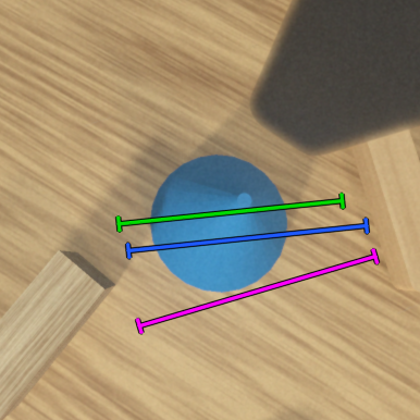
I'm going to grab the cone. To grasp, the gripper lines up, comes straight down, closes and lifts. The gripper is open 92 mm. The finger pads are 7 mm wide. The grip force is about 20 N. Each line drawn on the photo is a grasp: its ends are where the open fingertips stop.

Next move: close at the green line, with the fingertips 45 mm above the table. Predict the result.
It's held firmly, and lifts cleanly.
